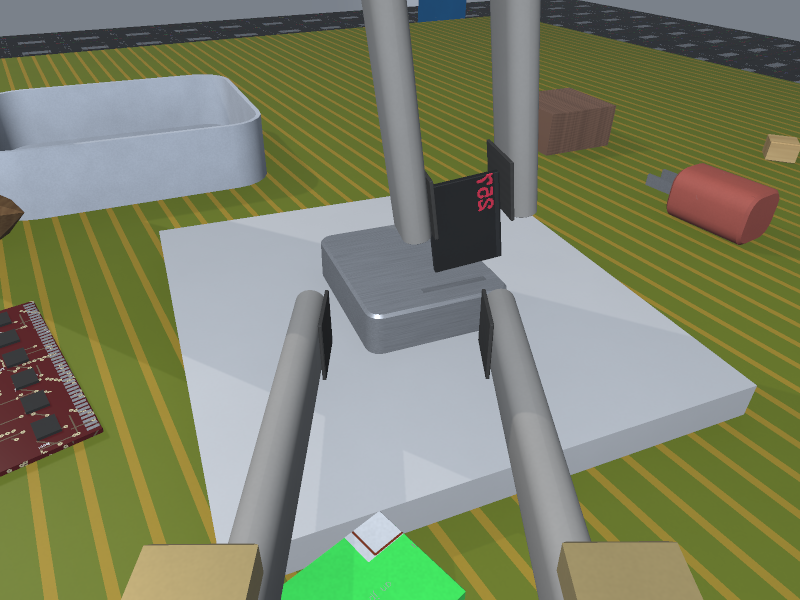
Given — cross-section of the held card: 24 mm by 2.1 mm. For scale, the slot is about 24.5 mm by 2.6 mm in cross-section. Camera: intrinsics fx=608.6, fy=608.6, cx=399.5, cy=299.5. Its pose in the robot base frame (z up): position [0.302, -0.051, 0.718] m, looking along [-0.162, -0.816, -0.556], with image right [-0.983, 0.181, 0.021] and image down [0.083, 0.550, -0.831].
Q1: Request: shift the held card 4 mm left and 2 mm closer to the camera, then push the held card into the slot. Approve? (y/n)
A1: No. Swing the held card's upper end 8° right and 5° farther from the camera, pivoting on its bottom. Turn it 8° counterclockwise, as seen from its upper end. Then make that move, and push it straight in.
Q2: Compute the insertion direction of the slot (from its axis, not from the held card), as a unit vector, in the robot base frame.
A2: [0.00, 0.00, -1.00]
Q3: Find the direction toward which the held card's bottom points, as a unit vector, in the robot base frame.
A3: [-0.15, -0.04, -0.99]
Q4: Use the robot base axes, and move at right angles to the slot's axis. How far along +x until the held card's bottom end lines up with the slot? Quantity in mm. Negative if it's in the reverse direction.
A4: 5
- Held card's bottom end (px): (467, 263)
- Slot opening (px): (454, 284)
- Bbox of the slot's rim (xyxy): [420, 276, 486, 292]
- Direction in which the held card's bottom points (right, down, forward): [0.12, 0.79, 0.61]
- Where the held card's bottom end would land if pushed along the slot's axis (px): (465, 281)
